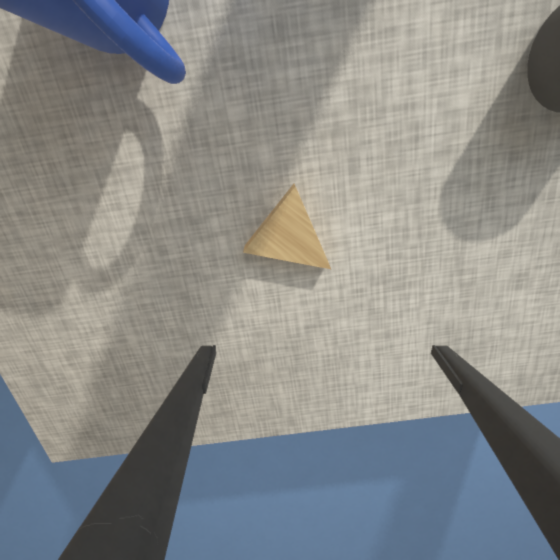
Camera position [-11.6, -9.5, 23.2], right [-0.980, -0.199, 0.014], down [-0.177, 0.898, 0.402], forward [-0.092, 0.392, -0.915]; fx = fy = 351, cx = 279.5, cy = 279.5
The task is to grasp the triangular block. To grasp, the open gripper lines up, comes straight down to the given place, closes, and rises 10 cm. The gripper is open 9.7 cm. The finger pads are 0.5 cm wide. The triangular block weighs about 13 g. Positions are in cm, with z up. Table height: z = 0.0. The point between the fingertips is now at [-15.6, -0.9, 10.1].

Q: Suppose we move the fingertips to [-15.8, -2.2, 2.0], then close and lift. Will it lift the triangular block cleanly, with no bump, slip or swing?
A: No
